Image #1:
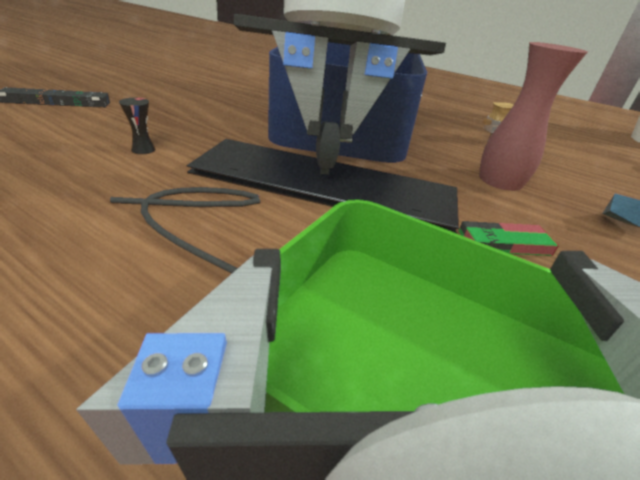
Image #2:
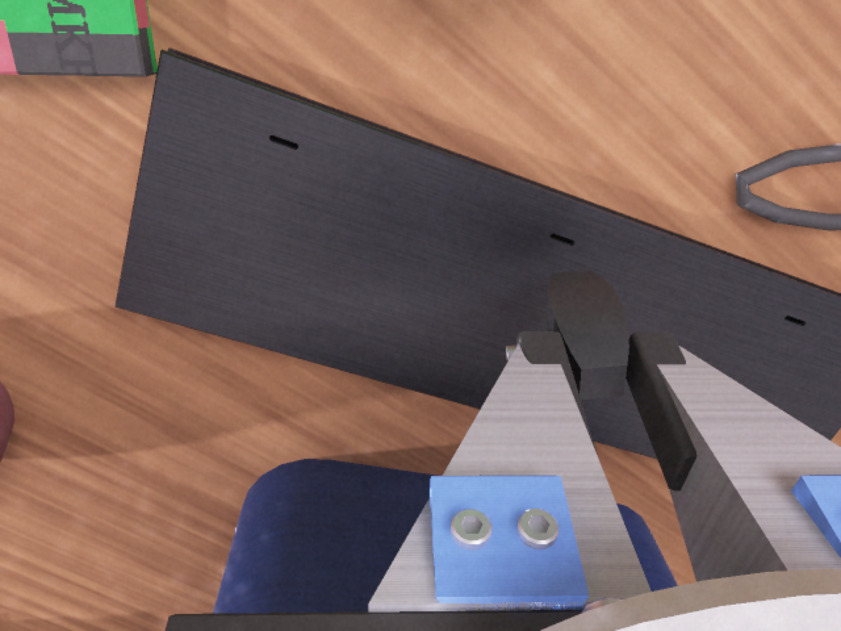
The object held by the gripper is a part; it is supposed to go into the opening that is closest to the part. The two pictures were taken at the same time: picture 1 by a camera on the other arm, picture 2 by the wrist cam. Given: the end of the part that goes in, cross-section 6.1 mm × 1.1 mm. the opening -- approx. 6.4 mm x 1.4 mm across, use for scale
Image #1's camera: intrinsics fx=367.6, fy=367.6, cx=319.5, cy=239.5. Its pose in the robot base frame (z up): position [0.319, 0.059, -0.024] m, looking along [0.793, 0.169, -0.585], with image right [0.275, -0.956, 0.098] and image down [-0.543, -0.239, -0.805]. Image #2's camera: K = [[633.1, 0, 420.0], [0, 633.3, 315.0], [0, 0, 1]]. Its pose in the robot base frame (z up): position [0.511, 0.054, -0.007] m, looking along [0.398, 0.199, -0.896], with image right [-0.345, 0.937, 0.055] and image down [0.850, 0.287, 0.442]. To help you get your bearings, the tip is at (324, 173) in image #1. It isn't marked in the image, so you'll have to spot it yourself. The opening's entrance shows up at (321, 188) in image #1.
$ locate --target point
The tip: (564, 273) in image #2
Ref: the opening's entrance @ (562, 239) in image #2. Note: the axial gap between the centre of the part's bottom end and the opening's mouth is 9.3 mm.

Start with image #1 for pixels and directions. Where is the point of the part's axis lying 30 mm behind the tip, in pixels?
(329, 129)
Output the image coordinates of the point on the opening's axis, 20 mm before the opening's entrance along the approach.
(324, 162)
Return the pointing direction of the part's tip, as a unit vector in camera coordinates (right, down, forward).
[-0.11, 0.92, 0.39]
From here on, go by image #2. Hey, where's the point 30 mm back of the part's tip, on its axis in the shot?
(596, 365)
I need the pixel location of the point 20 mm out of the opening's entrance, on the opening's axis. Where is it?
(587, 271)
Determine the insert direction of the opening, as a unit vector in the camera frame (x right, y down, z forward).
[-0.05, -0.44, 0.90]
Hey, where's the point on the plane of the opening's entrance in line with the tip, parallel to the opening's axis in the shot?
(554, 258)
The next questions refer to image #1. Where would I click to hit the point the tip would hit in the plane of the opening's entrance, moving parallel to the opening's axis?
(323, 185)
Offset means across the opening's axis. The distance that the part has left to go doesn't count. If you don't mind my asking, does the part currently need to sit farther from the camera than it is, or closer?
closer
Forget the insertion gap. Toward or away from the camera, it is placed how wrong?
Too far away from the camera
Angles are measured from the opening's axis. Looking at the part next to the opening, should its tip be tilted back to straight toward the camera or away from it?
Its tip should be tilted back away from the camera.
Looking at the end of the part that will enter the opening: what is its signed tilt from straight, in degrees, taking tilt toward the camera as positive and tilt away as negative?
13°
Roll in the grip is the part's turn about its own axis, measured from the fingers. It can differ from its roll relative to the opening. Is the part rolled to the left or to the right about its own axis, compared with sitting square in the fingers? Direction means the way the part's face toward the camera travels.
Right
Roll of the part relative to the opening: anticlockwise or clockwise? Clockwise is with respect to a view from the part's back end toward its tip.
Anticlockwise
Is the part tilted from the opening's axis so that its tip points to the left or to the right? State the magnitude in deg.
0 degrees
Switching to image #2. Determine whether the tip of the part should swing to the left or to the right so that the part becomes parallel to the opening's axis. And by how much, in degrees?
Left, 2 degrees
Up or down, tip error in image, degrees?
Up 13°
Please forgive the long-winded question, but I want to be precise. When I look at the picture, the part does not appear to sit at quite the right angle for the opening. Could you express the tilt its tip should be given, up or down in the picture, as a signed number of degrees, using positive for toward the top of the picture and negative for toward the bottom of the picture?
-13°
